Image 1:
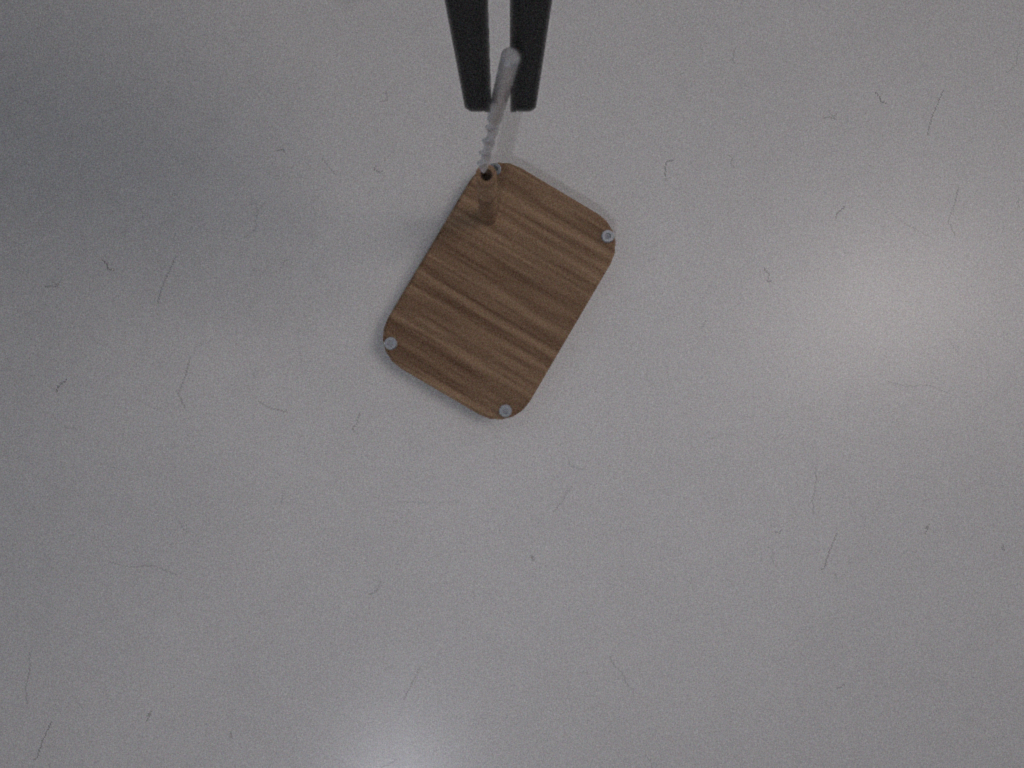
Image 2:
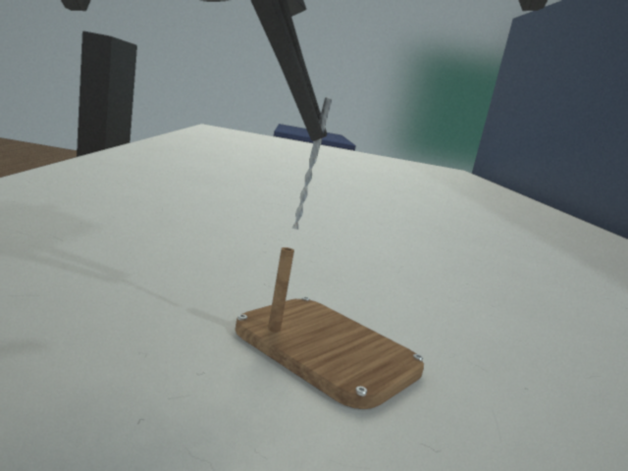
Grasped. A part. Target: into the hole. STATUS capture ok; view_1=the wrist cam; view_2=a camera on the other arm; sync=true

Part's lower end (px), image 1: (481, 167)
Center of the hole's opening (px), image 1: (486, 174)
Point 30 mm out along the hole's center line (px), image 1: (484, 123)
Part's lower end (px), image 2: (295, 228)
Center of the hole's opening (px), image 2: (287, 249)
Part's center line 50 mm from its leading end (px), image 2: (325, 109)
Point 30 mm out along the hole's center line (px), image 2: (299, 180)
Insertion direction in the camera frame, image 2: [-0.18, 0.95, 0.26]
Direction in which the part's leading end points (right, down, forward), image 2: [-0.25, 0.95, 0.16]
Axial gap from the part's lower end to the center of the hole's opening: 0.010 m
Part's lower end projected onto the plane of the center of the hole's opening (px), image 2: (291, 250)
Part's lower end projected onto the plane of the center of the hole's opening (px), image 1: (482, 181)
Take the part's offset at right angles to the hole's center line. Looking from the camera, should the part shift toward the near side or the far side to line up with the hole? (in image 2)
Far side
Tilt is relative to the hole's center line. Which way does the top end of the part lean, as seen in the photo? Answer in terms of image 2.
Right
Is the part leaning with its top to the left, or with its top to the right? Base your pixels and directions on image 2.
Top to the right
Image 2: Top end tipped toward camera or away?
away
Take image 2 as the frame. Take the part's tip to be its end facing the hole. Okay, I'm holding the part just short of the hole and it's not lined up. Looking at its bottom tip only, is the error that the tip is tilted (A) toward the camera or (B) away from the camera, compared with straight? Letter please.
A
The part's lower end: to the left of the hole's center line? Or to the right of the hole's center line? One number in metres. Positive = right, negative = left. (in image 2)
0.002
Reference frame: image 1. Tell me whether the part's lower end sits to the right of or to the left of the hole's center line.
Left
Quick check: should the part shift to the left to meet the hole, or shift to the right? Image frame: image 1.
It should shift to the right.
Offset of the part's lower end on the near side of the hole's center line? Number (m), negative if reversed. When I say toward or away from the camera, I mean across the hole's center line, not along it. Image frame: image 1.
0.002
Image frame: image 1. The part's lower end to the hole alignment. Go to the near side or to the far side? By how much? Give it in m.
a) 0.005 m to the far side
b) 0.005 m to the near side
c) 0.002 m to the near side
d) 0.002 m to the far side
d
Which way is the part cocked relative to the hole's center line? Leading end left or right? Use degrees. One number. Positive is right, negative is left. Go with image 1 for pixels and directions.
-6
